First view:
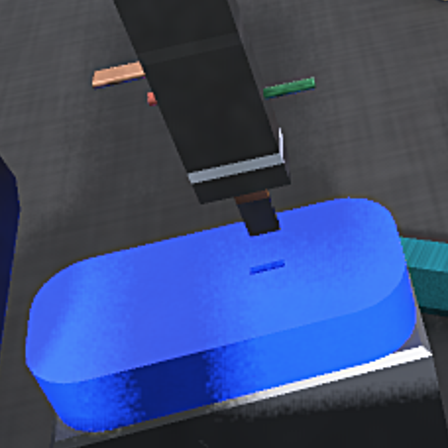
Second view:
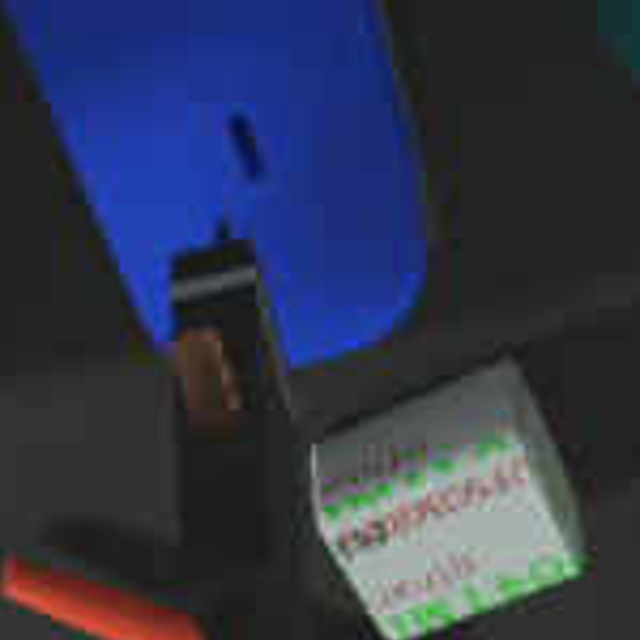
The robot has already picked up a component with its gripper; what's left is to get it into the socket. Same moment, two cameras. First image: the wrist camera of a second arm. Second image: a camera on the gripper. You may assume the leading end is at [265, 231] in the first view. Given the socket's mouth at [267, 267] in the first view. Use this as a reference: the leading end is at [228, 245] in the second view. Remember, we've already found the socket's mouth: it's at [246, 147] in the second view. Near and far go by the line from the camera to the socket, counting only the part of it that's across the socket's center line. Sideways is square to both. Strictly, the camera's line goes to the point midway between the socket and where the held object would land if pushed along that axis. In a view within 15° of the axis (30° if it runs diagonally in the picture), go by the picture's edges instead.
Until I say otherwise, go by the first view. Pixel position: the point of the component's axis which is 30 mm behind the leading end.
[185, 23]
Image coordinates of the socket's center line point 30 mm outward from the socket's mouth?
[202, 76]
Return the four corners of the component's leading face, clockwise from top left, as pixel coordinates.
[249, 233], [280, 226], [280, 230], [249, 237]
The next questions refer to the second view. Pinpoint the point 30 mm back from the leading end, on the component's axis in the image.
[246, 547]
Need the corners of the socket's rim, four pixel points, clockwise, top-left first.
[226, 119], [245, 113], [265, 175], [247, 180]
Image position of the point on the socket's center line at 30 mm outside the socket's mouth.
[261, 448]
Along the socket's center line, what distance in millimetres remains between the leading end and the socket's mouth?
8 mm
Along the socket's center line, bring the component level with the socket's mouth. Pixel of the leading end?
[225, 175]
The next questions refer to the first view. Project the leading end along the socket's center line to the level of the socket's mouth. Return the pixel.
[279, 274]
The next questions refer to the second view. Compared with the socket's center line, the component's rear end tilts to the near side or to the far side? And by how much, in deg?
Near side, 2°
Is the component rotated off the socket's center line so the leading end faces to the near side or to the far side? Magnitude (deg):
Far side, 2°
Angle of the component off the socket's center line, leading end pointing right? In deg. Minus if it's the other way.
-1
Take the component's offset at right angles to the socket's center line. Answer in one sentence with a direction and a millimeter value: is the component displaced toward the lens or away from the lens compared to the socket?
It is displaced 2 mm away from the lens.
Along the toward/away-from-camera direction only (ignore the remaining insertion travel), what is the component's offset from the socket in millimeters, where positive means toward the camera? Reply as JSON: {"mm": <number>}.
{"mm": -2}
